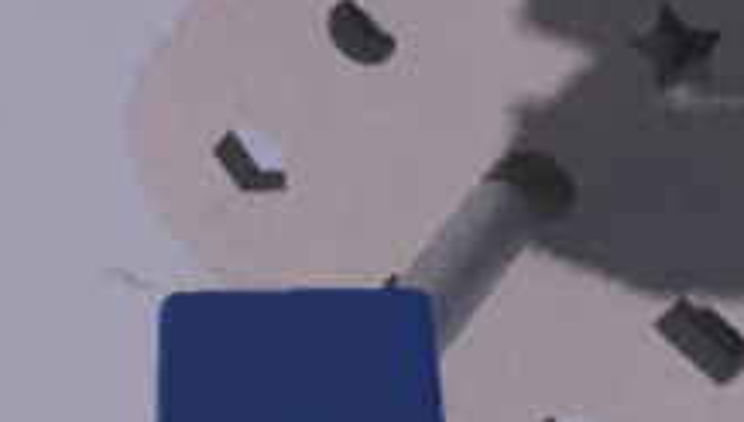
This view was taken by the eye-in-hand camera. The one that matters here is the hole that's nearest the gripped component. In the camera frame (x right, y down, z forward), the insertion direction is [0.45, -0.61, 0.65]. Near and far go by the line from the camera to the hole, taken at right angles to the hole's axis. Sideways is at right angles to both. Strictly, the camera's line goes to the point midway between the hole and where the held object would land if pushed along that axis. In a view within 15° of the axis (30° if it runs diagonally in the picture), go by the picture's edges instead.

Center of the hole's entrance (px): (536, 187)
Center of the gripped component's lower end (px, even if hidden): (502, 211)
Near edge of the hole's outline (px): (555, 160)
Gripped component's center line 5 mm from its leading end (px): (476, 245)
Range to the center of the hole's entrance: 16.5 cm
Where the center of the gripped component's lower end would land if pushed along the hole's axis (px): (510, 201)
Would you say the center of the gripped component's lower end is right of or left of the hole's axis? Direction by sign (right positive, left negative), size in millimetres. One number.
-0.9
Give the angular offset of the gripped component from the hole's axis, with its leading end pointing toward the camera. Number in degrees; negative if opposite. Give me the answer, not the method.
-3
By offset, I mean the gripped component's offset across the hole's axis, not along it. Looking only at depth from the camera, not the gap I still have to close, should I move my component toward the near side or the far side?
Toward the near side.
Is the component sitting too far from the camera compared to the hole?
Yes
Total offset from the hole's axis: 2.6 mm
